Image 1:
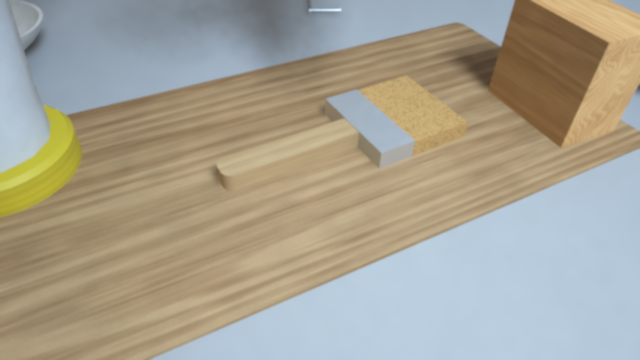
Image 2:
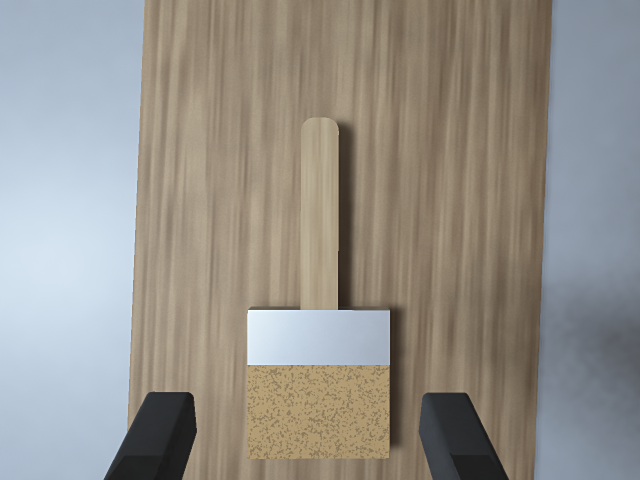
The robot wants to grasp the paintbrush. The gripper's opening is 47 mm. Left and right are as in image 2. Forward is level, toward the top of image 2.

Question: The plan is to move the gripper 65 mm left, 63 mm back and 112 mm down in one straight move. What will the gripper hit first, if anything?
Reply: Nothing

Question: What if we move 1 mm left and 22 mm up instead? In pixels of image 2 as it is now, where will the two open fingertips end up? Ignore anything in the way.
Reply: [159, 462] and [447, 461]

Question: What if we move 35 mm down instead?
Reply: [226, 367] and [391, 367]

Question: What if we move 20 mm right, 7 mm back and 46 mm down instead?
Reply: [298, 381] and [449, 381]

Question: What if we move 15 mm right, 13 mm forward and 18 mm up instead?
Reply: [256, 372] and [526, 373]

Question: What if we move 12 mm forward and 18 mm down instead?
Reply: [213, 338] and [403, 339]

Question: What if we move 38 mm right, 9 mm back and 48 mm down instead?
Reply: [355, 383] and [504, 383]

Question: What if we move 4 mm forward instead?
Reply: [196, 393] and [419, 393]
